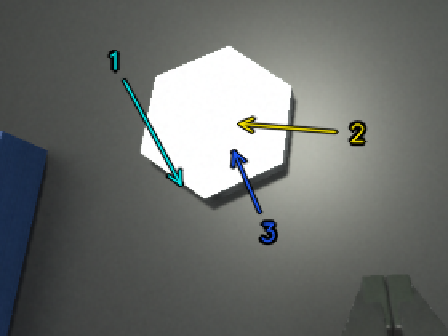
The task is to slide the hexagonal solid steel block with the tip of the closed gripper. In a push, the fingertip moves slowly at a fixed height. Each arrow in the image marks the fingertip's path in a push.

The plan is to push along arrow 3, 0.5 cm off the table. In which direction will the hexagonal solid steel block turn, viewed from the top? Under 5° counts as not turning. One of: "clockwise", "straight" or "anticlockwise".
straight
